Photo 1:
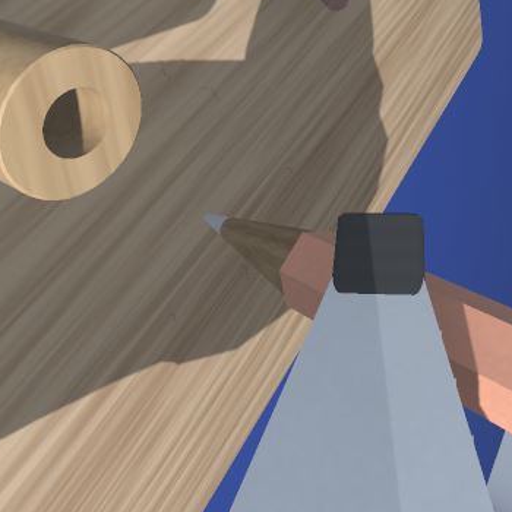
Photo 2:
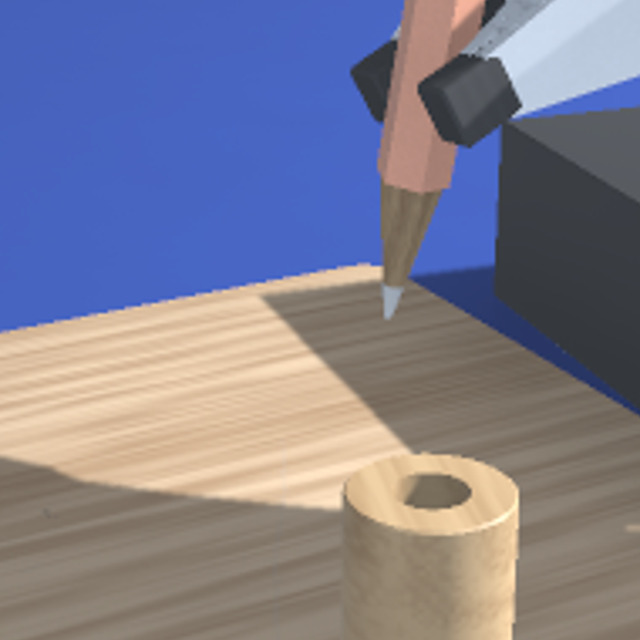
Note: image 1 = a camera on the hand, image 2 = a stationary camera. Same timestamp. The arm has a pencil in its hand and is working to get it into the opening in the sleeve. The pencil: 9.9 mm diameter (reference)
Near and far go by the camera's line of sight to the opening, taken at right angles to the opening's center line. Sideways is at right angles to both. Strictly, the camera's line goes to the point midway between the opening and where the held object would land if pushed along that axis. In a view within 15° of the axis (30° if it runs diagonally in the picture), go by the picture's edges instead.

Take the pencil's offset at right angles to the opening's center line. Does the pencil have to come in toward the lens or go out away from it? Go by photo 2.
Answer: in

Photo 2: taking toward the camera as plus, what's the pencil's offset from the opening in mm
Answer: -10.2 mm

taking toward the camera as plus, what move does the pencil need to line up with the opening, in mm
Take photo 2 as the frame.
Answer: +10.2 mm

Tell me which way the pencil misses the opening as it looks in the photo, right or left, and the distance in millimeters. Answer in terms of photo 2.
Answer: Left, 6.3 millimeters

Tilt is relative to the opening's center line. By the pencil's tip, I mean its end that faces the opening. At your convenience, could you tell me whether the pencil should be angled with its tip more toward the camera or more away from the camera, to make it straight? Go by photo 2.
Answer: Toward

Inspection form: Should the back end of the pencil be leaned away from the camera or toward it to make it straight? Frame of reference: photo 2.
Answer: The back end should be leaned 4° away from the camera.

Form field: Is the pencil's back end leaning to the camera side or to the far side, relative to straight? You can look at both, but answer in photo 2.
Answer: The back end leans 4° to the camera side.

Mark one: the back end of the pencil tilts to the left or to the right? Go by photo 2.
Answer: right

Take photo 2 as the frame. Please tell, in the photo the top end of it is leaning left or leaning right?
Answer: right

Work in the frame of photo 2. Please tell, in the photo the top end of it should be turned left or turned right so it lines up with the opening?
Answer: left
